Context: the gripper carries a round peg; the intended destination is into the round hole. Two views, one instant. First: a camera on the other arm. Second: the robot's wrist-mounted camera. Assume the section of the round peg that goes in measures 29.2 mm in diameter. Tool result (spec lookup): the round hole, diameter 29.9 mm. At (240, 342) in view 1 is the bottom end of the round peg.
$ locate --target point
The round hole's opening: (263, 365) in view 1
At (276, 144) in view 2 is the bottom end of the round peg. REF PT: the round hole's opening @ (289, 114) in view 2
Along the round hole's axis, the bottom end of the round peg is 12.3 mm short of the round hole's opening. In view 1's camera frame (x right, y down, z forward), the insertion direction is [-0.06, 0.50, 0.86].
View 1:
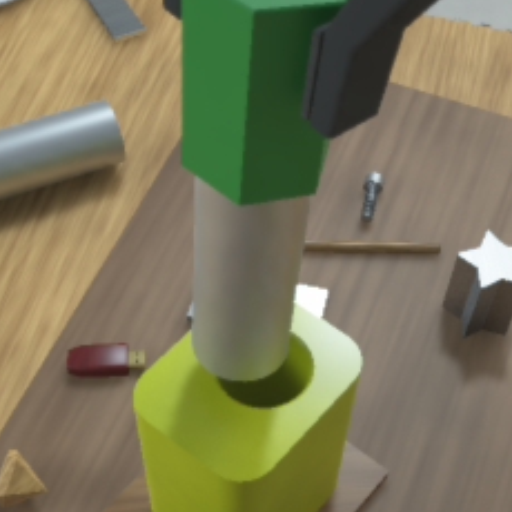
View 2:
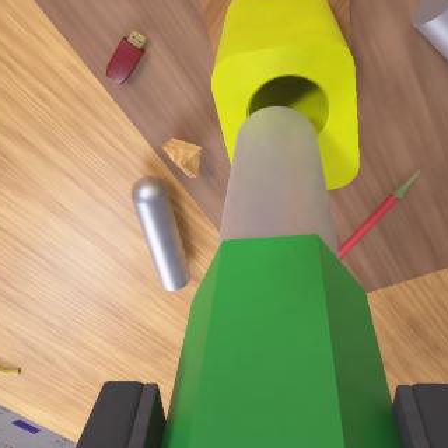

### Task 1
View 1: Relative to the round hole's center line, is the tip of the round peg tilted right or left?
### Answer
Left
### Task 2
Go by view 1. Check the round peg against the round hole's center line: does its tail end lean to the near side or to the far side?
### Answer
Far side
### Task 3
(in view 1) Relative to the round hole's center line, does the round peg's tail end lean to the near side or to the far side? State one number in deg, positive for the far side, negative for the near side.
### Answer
4
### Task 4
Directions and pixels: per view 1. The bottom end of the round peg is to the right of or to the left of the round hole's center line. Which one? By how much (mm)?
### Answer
Left, 7.4 mm
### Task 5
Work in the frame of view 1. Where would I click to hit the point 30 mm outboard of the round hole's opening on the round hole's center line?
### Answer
(266, 307)
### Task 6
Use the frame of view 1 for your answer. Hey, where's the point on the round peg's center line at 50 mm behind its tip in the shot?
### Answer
(251, 220)
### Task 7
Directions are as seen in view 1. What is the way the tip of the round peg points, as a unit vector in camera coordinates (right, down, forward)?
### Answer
[-0.11, 0.57, 0.82]
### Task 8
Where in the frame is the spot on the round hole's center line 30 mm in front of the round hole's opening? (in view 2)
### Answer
(293, 159)
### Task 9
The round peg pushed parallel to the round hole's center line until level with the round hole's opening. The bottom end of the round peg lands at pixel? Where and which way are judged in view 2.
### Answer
(275, 127)
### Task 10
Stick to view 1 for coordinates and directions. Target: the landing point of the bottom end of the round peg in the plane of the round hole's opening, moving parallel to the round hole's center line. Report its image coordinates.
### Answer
(240, 364)
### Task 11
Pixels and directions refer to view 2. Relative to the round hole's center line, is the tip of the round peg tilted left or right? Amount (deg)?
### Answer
Right, 1°
